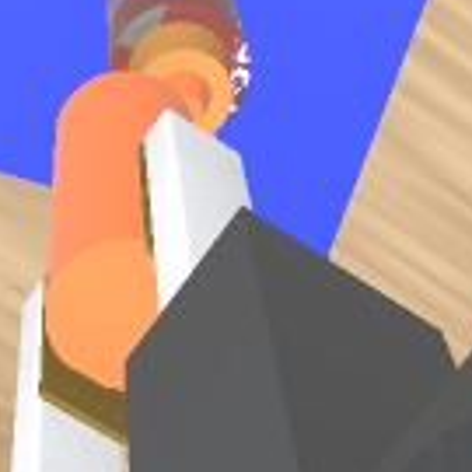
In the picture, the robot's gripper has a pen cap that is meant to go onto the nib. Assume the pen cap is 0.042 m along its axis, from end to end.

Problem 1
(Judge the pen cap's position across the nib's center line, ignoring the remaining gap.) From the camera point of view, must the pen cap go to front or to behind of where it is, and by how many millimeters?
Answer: To front, 1.7 mm
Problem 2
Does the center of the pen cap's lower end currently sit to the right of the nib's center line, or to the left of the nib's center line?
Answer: left
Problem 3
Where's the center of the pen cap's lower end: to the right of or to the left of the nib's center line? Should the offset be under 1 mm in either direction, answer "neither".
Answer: left
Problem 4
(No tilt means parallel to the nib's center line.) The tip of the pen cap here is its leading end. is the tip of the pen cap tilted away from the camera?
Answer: no
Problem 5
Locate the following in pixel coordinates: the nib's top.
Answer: [186, 113]
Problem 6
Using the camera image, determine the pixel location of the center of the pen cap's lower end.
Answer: [125, 135]
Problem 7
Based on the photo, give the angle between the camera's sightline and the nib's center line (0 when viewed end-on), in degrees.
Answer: 20°
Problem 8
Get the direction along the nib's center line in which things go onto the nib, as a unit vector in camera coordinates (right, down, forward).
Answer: [-0.08, -0.36, 0.93]
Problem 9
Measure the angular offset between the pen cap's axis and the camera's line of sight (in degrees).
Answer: 23°
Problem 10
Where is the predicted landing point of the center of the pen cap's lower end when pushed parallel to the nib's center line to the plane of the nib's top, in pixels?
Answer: [125, 133]
